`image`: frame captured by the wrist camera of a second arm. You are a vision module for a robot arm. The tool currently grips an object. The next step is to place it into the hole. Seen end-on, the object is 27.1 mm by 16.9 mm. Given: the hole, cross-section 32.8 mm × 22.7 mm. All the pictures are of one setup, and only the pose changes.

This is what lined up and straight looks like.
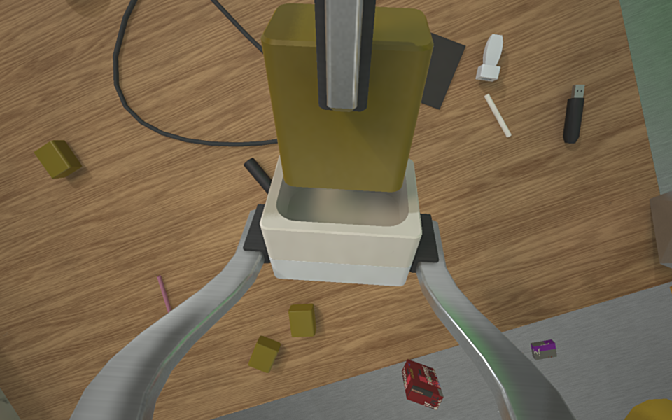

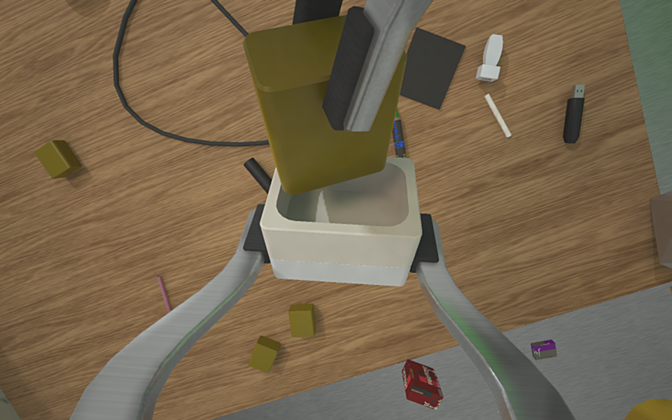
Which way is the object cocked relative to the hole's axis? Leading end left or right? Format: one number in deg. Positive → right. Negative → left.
0

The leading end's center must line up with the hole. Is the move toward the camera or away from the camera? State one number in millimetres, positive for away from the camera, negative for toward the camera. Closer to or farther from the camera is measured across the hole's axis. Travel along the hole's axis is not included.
-6.6

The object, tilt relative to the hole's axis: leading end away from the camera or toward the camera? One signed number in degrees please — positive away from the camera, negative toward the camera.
10

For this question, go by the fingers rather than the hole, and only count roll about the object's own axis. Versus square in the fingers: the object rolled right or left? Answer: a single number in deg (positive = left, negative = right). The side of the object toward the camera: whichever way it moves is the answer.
-1

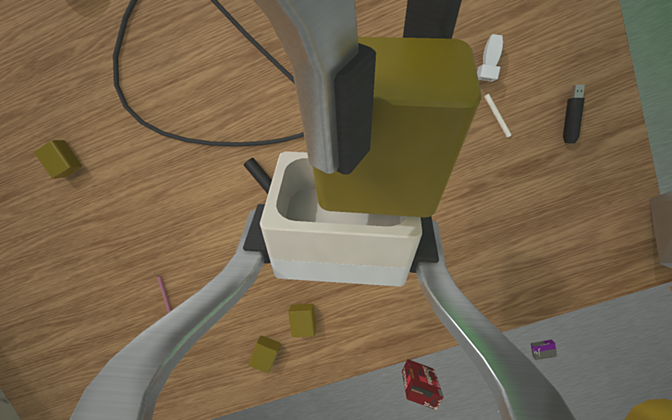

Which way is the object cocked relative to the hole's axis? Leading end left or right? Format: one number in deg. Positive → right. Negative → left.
2

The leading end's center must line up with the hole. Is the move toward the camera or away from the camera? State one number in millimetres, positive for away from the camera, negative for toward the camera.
2.9

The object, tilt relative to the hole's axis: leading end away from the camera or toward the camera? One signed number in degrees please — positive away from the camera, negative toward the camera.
9

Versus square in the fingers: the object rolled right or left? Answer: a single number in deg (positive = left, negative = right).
-29

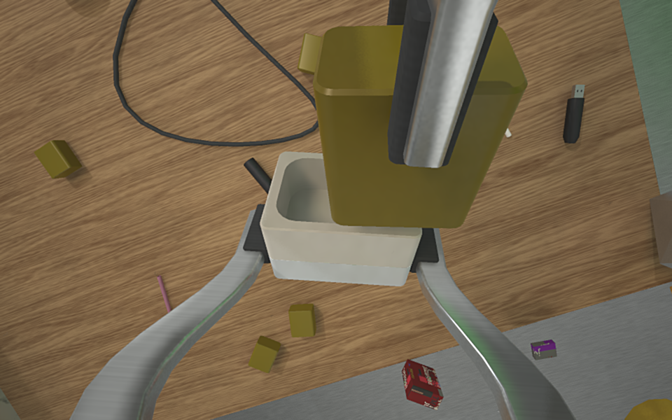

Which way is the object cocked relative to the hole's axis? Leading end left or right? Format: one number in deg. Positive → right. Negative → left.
3

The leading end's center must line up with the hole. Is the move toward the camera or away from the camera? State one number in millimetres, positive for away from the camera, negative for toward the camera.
9.3

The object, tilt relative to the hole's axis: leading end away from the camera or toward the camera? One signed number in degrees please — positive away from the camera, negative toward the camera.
6

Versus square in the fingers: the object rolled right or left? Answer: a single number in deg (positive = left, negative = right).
0

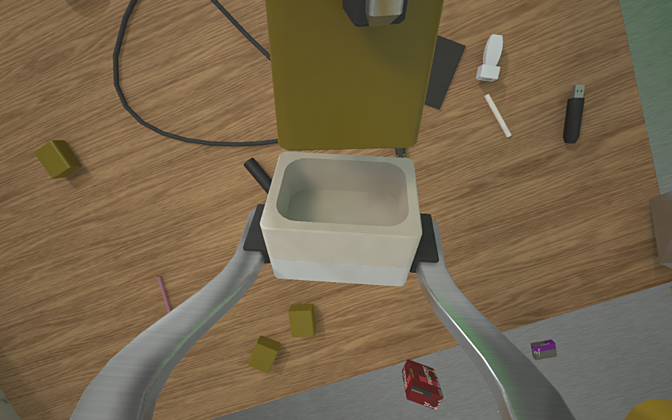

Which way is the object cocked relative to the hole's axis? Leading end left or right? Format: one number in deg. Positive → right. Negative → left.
-1

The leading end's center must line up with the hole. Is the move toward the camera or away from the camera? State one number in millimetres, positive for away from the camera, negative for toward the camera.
2.5

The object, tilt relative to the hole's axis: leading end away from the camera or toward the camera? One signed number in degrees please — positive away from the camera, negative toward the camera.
-12

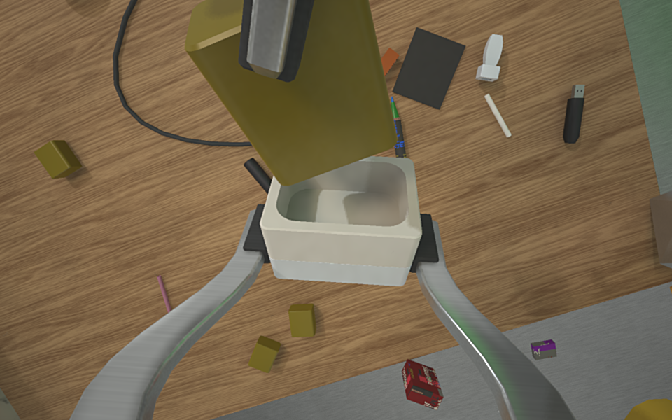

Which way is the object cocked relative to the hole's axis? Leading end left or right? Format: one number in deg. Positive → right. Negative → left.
17

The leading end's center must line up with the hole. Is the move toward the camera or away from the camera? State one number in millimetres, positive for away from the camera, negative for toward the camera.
0.1

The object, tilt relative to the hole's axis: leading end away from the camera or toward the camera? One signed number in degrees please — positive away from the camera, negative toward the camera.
5

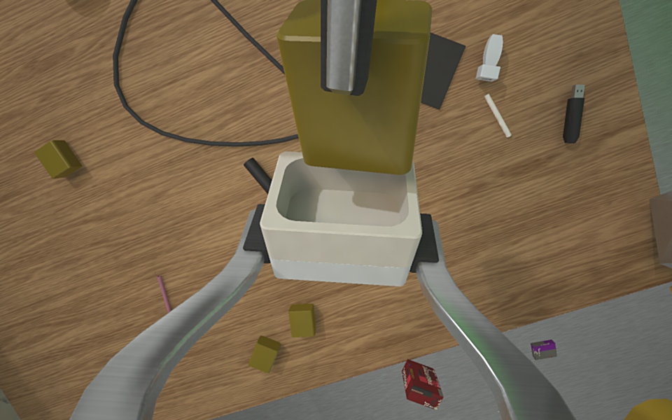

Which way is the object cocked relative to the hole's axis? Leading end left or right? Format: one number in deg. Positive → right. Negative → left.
5

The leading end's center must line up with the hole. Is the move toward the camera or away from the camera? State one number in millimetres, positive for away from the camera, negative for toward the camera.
-8.2

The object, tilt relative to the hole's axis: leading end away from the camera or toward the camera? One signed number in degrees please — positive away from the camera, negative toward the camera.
3

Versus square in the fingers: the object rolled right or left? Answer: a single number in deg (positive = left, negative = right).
0

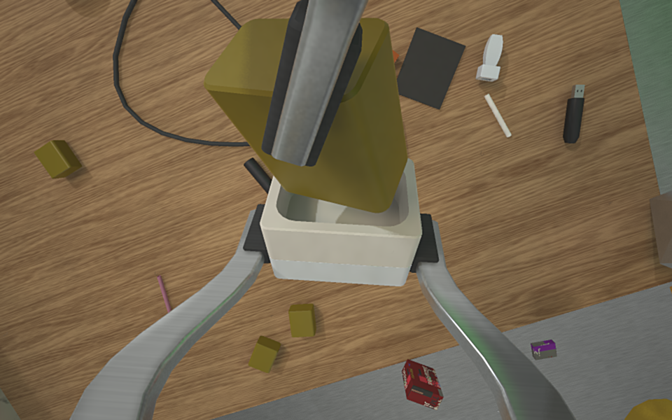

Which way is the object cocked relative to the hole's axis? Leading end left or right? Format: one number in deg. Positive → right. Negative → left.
15

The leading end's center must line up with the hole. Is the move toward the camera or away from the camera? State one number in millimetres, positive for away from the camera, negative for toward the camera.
3.3

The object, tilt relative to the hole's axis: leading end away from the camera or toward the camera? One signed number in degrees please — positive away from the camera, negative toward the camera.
12

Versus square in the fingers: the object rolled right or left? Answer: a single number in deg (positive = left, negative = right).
22
